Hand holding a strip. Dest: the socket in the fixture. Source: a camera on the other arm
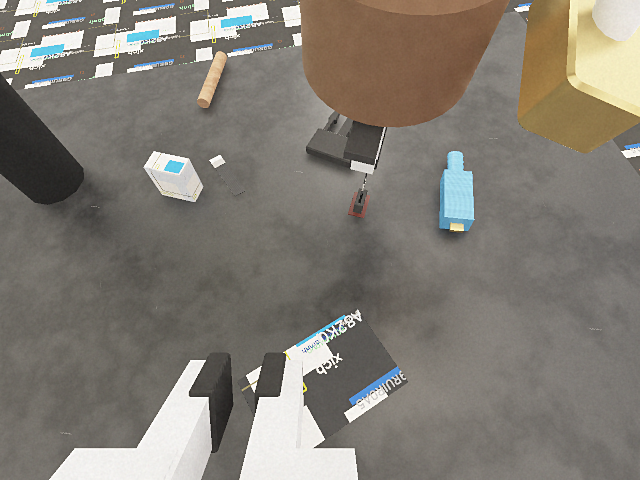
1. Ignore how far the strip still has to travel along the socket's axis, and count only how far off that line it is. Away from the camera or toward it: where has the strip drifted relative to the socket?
Toward it

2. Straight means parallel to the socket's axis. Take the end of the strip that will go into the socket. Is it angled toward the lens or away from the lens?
Toward the lens

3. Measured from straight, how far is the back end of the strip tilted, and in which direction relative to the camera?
9°, away from the camera

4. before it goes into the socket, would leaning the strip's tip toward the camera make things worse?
yes
